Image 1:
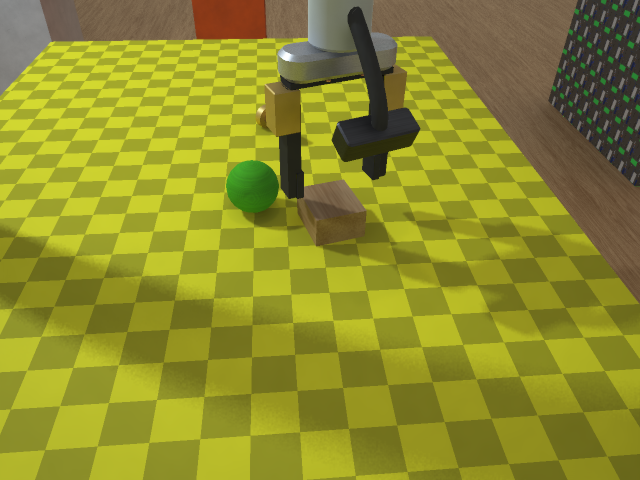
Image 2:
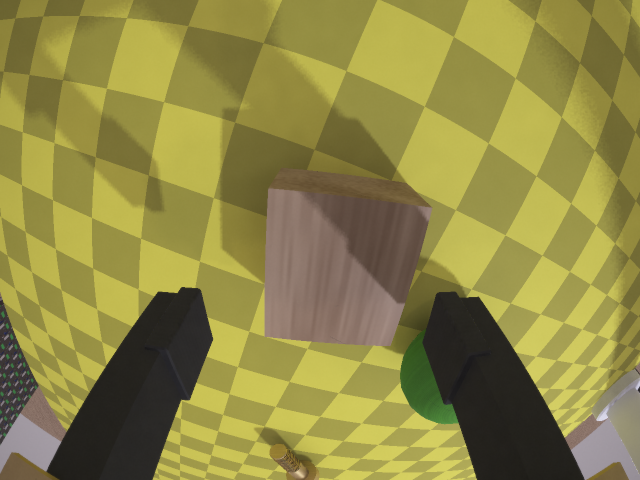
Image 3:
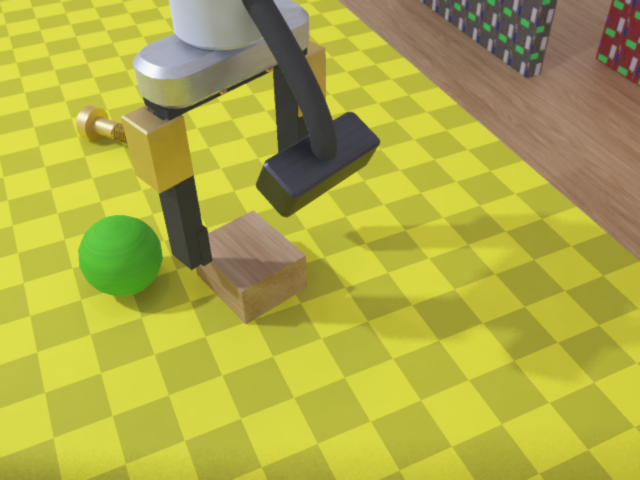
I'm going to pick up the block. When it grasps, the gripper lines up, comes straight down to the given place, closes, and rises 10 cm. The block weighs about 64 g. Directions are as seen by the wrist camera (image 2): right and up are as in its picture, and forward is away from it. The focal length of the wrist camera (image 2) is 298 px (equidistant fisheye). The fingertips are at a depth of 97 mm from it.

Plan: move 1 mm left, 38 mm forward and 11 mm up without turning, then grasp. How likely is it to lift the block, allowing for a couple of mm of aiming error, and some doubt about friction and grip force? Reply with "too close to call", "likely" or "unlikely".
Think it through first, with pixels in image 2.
Open fingertips: (233, 273) and (398, 276)
Their height above the table: 6 mm
Way in: clear.
The fingers overlap it by 26 mm from their tips.
Width at the pads: 55 mm
Once gripped, the pads press on it about 5° from head-on.
Weight: about 64 g
Center of mass: (337, 259), 15 mm horizontally from the middle of where it's gripped
The pads can hold that.
Answer: likely
